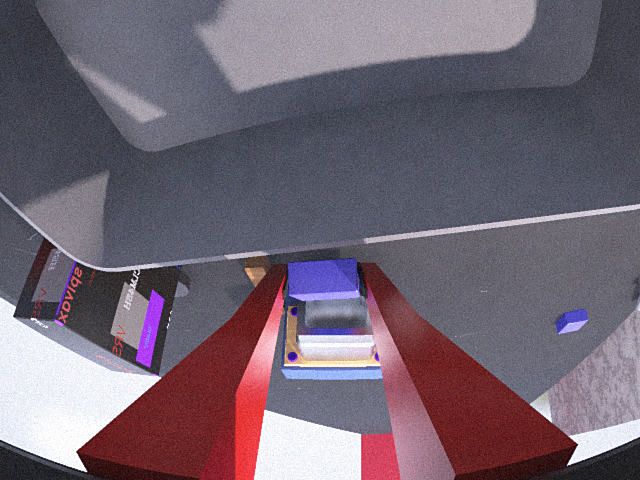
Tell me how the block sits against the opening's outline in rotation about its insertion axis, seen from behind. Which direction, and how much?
Counterclockwise, 2 degrees

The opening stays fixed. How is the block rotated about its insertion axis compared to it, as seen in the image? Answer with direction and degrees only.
counterclockwise 2 degrees

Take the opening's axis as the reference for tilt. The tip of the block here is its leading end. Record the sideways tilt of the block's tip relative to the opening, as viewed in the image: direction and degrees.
Right, 5°

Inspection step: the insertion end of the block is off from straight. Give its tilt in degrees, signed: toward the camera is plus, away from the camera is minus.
-21°

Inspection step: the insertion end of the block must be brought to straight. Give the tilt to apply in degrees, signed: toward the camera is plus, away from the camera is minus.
21°

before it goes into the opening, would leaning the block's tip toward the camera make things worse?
no

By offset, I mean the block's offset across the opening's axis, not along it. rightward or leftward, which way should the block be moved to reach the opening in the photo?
rightward

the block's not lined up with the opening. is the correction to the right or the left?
to the right
